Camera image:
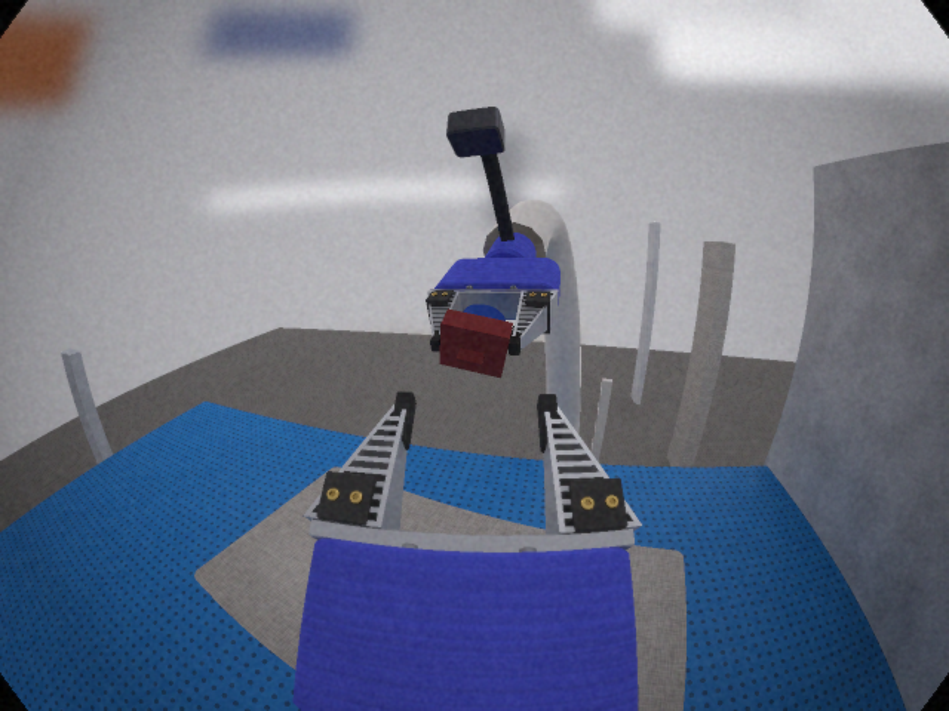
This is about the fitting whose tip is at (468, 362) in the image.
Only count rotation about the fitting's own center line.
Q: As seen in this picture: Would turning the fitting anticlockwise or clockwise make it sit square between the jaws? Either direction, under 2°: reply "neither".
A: Anticlockwise
